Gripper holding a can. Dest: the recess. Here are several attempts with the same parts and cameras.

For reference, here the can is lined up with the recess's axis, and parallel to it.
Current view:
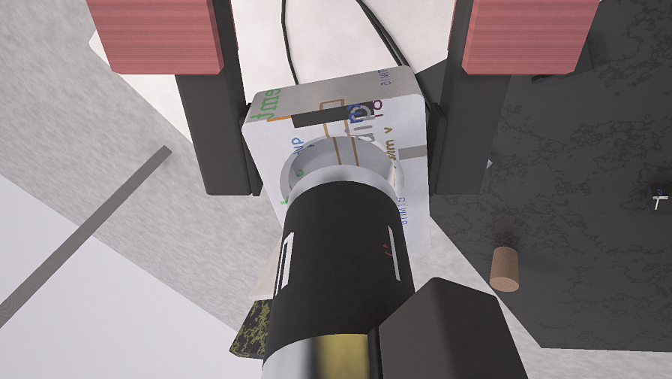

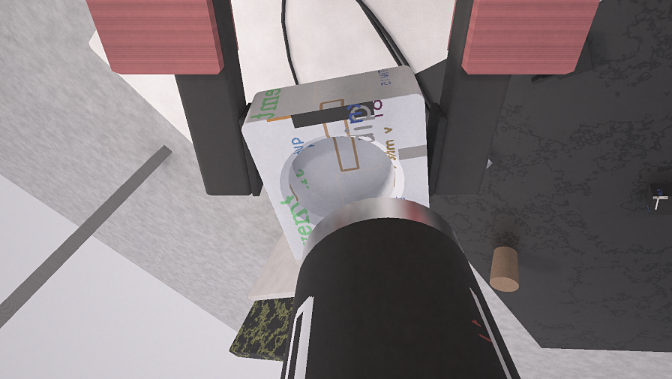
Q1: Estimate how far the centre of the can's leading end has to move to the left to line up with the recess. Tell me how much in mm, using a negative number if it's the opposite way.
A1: 7
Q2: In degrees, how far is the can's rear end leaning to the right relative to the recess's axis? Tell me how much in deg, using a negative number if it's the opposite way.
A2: -1
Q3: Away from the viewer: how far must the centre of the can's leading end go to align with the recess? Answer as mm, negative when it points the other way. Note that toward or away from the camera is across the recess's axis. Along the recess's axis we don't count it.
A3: 11
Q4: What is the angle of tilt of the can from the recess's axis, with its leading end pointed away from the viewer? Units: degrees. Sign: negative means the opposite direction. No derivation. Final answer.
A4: 12
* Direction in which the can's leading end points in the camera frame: [0.01, -0.47, 0.88]
